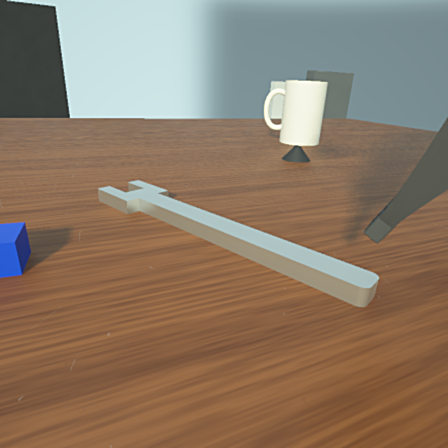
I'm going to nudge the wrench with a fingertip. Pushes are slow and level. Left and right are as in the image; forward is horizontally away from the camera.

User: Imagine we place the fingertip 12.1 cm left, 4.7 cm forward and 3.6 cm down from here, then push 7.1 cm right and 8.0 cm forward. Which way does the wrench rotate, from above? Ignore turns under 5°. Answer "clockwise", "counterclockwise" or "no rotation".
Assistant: counterclockwise
